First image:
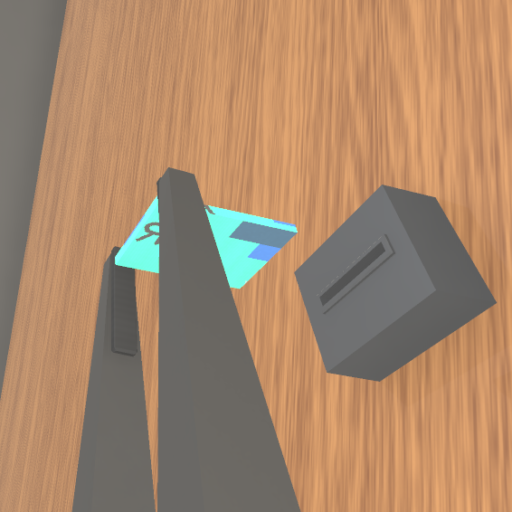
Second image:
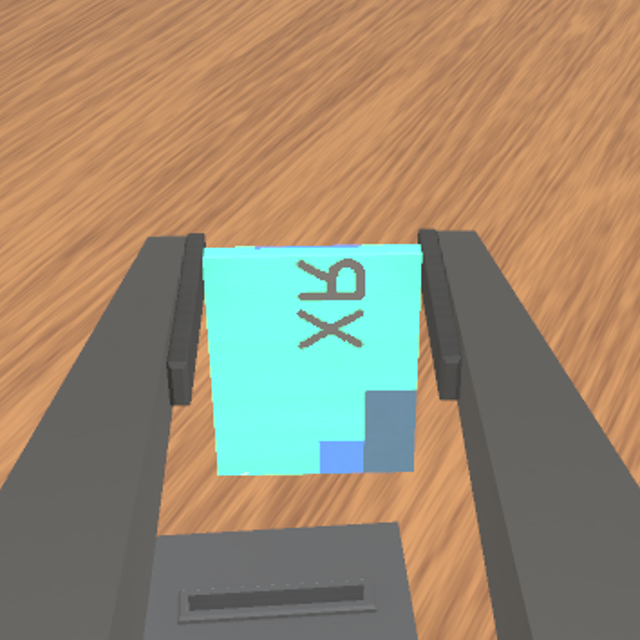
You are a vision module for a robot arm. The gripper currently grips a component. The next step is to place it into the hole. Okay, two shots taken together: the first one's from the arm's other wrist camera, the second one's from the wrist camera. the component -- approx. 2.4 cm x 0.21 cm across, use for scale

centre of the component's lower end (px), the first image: x=266, y=258
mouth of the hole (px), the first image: x=350, y=275
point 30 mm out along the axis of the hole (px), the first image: x=241, y=252
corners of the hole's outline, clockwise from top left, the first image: x=319, y=297, x=381, y=241, x=385, y=250, x=322, y=306
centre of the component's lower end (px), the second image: x=315, y=469
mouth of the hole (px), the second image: x=276, y=597
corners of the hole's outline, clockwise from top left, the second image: x=187, y=595, x=364, y=584, x=366, y=600, x=187, y=611
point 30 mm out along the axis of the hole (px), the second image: x=269, y=431
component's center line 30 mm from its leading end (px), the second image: x=312, y=265
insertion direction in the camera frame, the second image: [0.01, 0.85, 0.53]
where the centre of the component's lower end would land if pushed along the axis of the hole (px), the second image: x=318, y=624
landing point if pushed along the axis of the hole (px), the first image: x=372, y=280
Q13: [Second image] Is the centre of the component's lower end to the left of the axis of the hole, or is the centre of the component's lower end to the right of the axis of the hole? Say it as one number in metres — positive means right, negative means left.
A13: 0.006
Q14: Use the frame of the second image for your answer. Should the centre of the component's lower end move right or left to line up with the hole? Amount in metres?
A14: left, 0.006 m
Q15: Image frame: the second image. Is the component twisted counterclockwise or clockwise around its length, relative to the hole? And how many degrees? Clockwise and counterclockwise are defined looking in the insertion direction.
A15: clockwise, 3°
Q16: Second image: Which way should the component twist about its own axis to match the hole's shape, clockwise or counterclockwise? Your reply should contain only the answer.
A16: counterclockwise
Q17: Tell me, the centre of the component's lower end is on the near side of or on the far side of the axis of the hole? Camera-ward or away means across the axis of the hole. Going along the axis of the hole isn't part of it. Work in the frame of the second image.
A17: near side
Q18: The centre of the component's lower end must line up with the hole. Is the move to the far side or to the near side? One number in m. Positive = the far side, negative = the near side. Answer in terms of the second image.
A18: 0.005
